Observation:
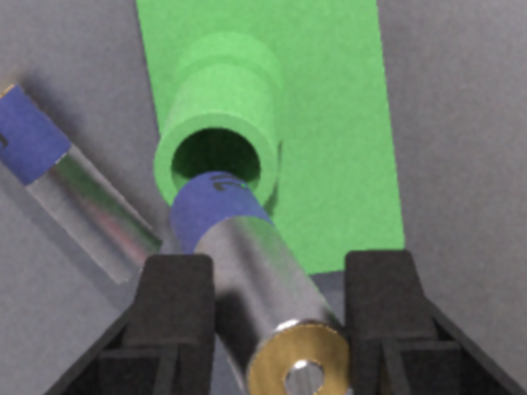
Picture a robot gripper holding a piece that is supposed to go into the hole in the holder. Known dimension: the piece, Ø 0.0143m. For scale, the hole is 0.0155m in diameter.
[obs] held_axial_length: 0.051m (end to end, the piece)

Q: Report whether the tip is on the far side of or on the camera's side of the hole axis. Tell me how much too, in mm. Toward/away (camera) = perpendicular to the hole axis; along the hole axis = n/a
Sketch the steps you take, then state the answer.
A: Tip at [212, 212], hole at [216, 170]
Gap along the axis ≈ 9.1 mm
Pushed straight in, it lands at [215, 191]
Its miss has a component of 21.7 px away from the camera
Scale that way ≈ 5.48 px/mm
Offset = 21.7 / 5.48 = 4.0 mm
So: 4.0 mm to the far side
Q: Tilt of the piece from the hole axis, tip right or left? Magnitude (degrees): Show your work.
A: Tip at [212, 212]
50 mm back along its center line: [302, 375]
If it were straight, that would be at [188, 379]
The difference has a component of 112.8 px right
At about 8.58 px/mm, that's 112.8 / 8.58 = 13.1 mm
Its back end leans asin(13.1 / 50) = 15° that way, so its tip points left
So: 15° left
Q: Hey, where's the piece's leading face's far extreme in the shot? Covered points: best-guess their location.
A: [207, 252]
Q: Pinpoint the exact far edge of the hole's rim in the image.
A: [209, 211]
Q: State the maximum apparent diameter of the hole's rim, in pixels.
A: 90
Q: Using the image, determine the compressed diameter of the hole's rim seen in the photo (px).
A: 84
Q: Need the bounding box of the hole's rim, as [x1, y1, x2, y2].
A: [170, 127, 260, 211]
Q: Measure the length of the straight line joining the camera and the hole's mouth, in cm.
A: 17.3 cm
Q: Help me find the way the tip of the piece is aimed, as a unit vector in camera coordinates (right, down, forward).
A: [-0.30, -0.25, 0.92]
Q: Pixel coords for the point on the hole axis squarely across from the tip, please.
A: [213, 189]
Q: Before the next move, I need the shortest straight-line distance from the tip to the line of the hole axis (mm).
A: 4.0
